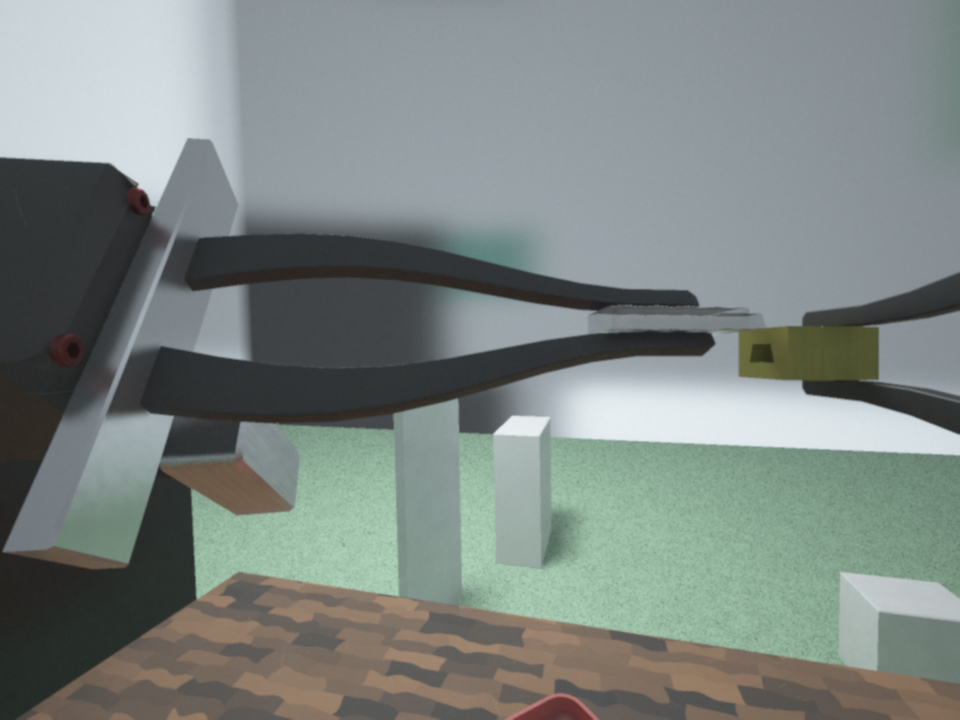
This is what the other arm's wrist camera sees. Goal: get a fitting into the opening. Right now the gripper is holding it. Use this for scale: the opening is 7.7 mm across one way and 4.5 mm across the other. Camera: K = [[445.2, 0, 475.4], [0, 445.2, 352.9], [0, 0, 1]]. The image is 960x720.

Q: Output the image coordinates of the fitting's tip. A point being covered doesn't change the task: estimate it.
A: (755, 322)
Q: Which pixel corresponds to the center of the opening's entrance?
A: (761, 353)
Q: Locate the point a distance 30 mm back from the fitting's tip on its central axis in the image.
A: (638, 321)
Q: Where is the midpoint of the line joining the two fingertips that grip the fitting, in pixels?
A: (702, 322)
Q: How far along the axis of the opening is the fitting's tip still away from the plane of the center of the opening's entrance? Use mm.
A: 1.2 mm
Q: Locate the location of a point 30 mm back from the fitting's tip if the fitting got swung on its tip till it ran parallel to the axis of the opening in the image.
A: (638, 321)
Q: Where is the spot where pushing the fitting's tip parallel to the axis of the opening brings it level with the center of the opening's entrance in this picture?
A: (760, 322)
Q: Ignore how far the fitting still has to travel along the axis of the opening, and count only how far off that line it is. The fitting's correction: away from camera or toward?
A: Toward the camera.
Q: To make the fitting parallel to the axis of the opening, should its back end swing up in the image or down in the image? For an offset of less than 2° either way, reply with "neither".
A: neither
